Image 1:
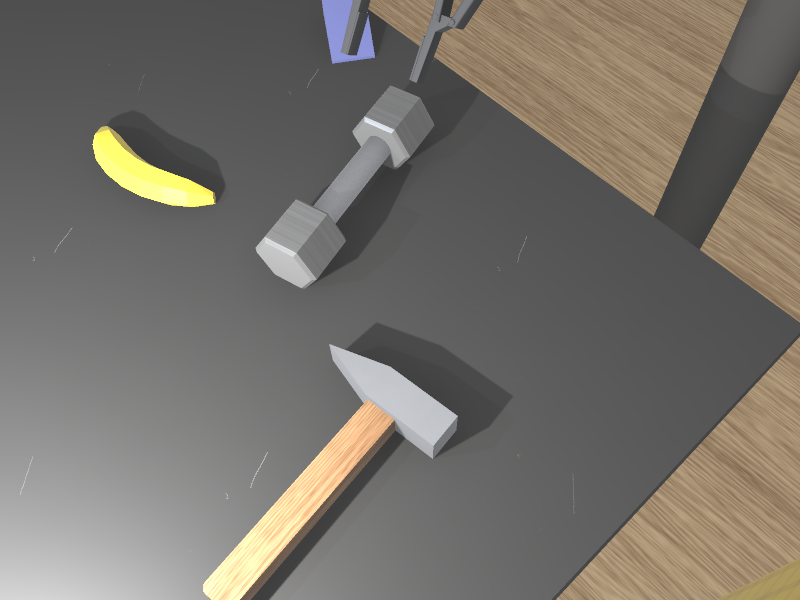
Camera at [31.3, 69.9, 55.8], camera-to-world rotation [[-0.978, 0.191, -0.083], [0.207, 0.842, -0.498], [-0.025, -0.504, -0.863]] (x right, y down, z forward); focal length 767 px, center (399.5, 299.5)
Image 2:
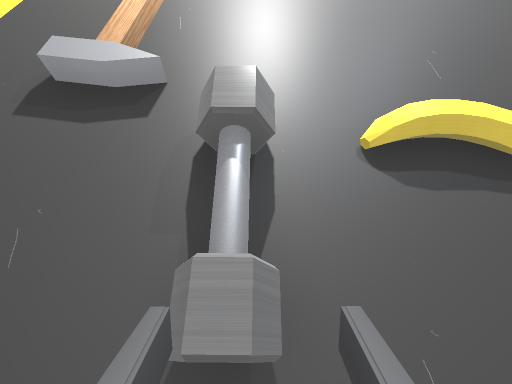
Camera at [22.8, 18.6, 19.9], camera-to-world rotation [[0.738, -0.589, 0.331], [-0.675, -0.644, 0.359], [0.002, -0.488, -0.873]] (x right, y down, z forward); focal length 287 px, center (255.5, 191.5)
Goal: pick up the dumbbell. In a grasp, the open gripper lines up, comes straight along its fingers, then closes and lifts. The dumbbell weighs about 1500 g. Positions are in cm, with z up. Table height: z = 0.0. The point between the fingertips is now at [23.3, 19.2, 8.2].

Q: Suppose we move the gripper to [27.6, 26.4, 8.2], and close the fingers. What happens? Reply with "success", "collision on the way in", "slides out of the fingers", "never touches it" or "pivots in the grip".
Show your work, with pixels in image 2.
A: Open fingertips: [160, 148] and [281, 148]
Their height above the table: 8.2 cm
Way in: clear.
Between the pads: nothing. They close 4.5 cm to the side of it.
Answer: never touches it

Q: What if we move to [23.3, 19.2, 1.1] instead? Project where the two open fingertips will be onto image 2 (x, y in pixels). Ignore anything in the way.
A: [202, 337] and [308, 336]

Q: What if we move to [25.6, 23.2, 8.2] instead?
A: [160, 216] and [299, 216]

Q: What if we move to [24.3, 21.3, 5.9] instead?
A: [173, 280] and [304, 280]
